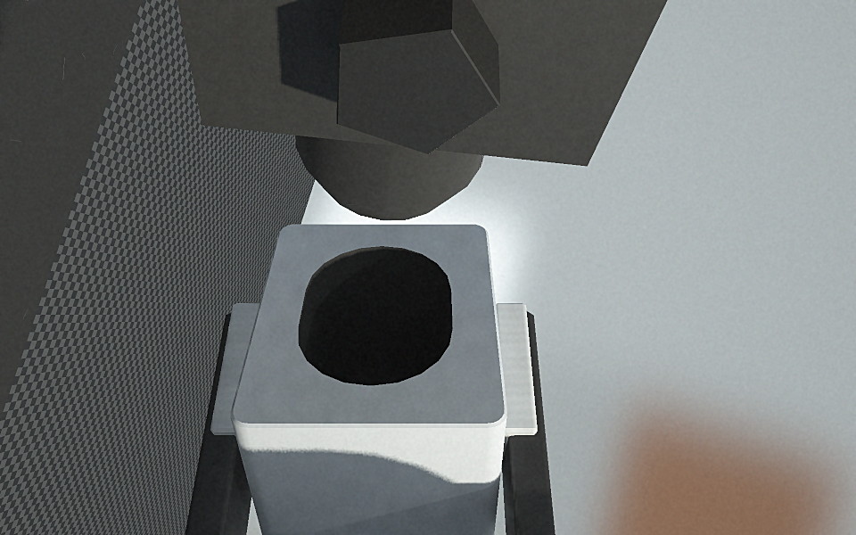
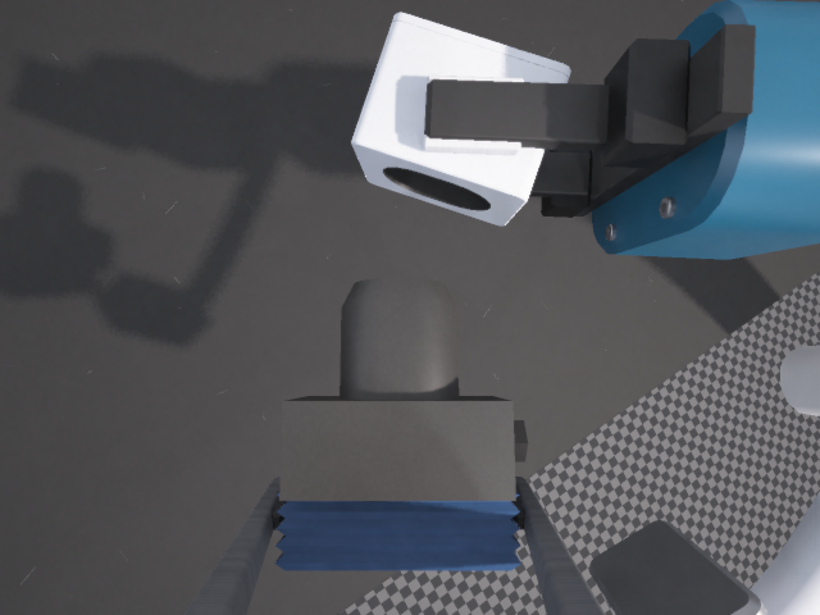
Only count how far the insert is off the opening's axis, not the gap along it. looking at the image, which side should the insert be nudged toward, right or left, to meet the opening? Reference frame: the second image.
right
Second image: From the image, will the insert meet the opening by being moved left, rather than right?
No
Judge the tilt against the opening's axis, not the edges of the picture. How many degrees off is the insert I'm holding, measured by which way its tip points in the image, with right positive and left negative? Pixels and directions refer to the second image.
-18°
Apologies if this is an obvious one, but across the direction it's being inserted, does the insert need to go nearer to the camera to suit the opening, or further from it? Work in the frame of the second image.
further
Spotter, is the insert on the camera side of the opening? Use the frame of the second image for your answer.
Yes
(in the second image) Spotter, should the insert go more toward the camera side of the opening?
No
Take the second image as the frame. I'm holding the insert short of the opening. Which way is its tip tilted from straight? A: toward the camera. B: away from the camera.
B
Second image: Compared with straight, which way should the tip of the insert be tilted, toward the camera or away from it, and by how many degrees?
Toward the camera, 9°
